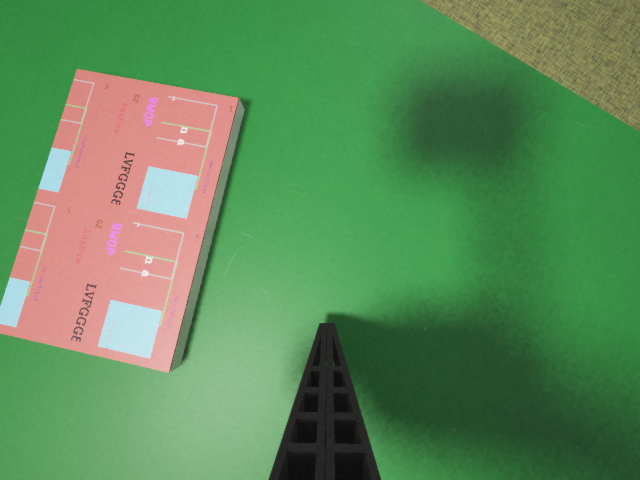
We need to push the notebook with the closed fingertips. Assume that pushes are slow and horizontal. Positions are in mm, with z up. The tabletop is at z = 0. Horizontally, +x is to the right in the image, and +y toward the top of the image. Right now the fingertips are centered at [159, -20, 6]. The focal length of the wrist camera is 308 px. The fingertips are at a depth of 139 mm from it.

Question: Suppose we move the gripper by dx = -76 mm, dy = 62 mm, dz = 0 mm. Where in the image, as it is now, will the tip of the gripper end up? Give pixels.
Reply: [170, 198]

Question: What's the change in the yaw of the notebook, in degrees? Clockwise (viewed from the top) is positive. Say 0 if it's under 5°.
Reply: -12
